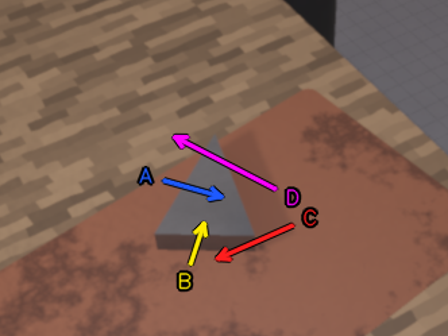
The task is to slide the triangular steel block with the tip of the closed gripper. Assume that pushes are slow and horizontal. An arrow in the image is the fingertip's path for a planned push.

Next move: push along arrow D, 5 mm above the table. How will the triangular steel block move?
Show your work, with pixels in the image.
The push goes from [275, 188] to [175, 137].
In the image, it goes mostly left.
The center of mass is at [209, 207].
The push's line passes above the center of mass.
Pushing left, above the center of mass, turns it counterclockwise.
Answer: It slides, and turns counterclockwise by about 20° (seen from above).
